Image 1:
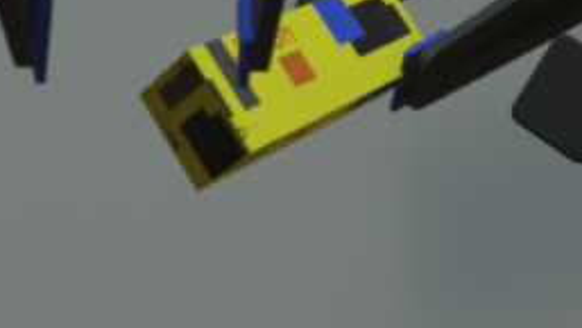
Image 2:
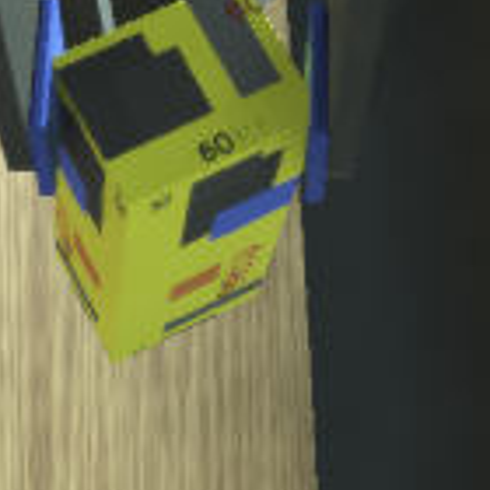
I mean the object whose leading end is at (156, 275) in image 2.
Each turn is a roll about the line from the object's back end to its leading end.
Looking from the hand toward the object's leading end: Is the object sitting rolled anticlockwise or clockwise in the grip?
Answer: anticlockwise
